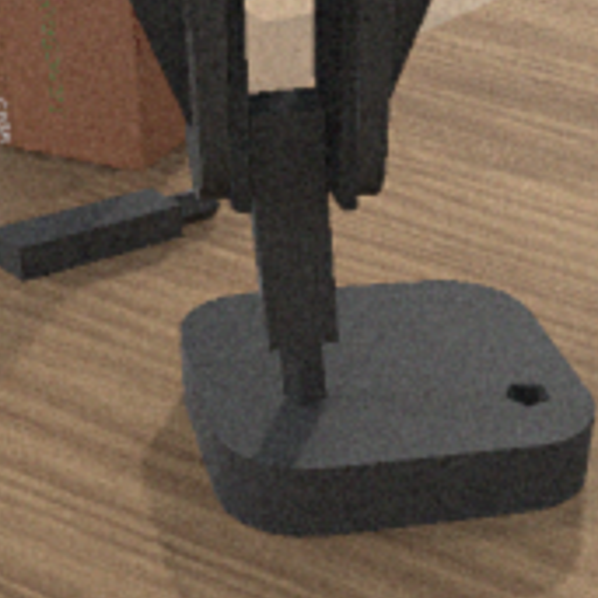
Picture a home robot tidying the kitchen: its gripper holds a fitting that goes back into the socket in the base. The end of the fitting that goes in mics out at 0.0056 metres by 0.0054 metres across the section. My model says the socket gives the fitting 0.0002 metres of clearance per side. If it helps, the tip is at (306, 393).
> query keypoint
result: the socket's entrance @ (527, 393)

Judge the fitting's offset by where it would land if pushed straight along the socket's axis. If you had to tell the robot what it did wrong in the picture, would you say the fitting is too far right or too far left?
I'd say it's too far left.
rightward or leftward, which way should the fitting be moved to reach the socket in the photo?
rightward
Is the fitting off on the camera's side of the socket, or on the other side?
the camera's side
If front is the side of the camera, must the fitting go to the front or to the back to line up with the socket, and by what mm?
To the back, 4.7 mm.
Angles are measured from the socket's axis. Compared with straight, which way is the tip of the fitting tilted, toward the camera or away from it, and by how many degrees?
Away from the camera, 7°
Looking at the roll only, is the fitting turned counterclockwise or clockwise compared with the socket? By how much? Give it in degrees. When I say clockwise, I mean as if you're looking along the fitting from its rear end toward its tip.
Unclear from this view: somewhere between 30° clockwise and 9° counterclockwise. A closer look or another angle would help.
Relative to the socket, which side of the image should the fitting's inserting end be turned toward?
Left
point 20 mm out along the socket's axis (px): (541, 255)
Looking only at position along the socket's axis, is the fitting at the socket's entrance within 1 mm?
yes
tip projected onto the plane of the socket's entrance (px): (306, 396)
